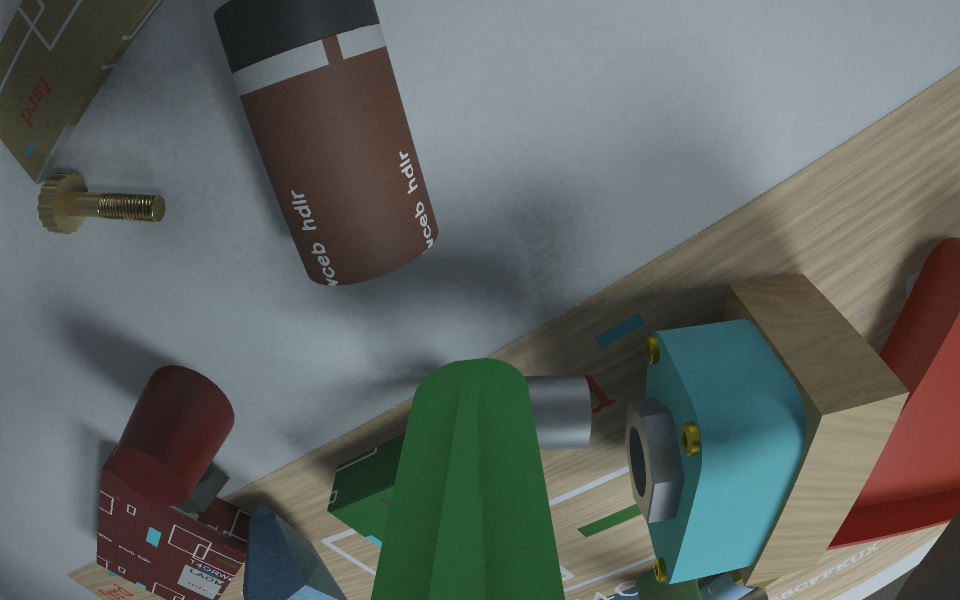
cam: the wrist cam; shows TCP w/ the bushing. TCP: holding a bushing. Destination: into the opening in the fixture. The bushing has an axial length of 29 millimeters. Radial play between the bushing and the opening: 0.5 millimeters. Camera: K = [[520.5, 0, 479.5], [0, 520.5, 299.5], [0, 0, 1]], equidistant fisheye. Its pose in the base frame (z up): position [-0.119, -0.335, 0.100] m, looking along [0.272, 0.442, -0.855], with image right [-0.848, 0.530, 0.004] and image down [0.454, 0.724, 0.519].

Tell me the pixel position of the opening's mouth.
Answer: (637, 461)
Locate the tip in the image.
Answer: (582, 411)
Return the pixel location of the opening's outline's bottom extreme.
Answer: (641, 496)
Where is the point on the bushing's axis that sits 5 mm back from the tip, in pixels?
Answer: (558, 412)
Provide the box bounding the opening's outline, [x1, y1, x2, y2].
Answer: [629, 426, 645, 497]
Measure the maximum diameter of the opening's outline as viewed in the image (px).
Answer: 71
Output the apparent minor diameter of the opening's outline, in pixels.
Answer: 14
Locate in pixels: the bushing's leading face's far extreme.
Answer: (575, 414)
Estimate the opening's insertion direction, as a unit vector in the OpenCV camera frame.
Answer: [0.99, -0.12, -0.07]
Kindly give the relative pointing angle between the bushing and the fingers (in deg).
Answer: 89
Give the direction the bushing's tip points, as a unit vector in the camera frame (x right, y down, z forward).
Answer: [1.00, 0.00, 0.03]
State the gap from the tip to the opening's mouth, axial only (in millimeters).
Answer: 11.9
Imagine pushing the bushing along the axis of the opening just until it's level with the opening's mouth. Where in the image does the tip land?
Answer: (639, 403)
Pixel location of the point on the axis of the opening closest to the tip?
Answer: (584, 469)
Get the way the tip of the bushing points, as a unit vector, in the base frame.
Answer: [-0.84, 0.54, -0.02]
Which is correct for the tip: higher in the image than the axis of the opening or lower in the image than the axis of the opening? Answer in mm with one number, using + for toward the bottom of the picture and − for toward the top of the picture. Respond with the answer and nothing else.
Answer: -12.2
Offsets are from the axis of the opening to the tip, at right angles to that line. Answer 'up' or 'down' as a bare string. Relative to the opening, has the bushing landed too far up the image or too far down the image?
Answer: up
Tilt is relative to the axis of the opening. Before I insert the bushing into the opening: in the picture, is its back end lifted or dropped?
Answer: Lifted
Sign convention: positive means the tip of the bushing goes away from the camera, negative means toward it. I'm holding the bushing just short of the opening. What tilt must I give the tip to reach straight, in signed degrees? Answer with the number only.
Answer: -7
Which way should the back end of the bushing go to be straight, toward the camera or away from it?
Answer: Away from the camera, by 7°.
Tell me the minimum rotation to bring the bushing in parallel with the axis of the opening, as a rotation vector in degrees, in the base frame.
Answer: [0, 1, 9]
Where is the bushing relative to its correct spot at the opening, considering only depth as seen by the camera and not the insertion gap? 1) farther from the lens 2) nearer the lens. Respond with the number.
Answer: 2
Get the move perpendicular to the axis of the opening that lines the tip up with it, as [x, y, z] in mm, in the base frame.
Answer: [6.4, 14.4, 2.2]
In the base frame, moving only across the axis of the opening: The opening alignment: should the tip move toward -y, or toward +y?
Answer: +y
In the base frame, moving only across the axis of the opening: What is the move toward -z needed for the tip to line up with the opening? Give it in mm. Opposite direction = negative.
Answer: -2.2
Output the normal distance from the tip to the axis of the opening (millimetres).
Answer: 15.9
